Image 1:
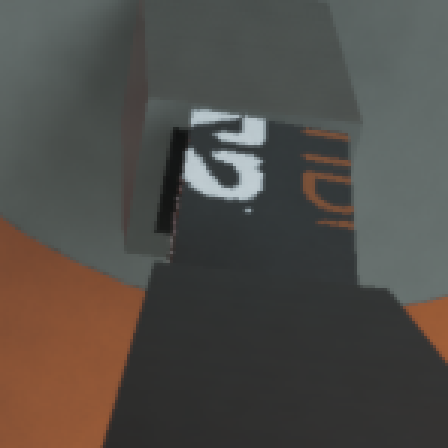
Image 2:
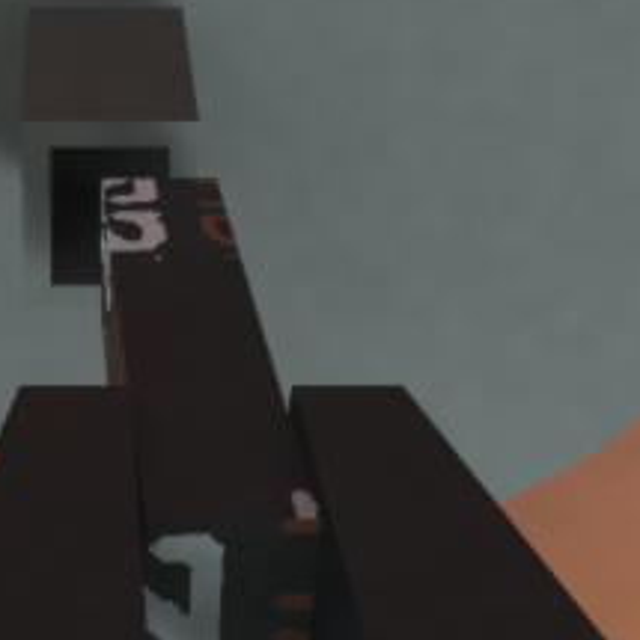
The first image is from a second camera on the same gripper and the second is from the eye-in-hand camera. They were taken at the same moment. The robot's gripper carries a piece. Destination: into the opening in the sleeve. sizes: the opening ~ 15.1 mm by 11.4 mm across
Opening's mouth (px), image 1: (240, 190)
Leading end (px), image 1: (259, 174)
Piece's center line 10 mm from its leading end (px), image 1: (257, 222)
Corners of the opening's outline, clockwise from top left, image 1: (172, 127), (329, 146), (305, 250), (154, 232)
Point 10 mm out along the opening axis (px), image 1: (247, 241)
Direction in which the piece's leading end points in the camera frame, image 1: [0.10, -0.53, 0.84]
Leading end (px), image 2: (157, 249)
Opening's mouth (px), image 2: (108, 218)
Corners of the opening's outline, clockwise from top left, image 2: (49, 147), (169, 147), (164, 285), (50, 285)
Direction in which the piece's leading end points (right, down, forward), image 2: [-0.03, -0.48, 0.88]
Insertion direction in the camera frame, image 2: [0.00, -0.57, 0.82]
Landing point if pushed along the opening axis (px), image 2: (155, 224)
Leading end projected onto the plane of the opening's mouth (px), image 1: (255, 148)
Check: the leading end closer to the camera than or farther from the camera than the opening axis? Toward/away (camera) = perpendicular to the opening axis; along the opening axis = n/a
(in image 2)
Farther
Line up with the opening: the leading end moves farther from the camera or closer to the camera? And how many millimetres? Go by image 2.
1 mm closer
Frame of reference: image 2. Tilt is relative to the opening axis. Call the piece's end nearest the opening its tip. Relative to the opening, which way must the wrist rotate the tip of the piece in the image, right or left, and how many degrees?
Right, 2.2 degrees
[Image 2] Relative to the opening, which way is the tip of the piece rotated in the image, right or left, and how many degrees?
Left, 2.2 degrees
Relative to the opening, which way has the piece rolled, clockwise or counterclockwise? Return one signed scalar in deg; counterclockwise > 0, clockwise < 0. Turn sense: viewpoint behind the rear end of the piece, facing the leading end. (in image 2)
0.0
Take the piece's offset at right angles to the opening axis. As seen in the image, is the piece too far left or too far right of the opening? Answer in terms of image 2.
Too far right
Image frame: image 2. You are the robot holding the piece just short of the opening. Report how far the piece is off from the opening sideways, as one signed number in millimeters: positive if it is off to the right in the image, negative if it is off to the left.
+5 mm
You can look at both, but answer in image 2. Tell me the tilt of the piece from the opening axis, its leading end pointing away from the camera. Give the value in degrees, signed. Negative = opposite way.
5.7
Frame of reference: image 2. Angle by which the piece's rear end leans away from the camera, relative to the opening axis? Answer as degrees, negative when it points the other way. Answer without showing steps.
-5.7
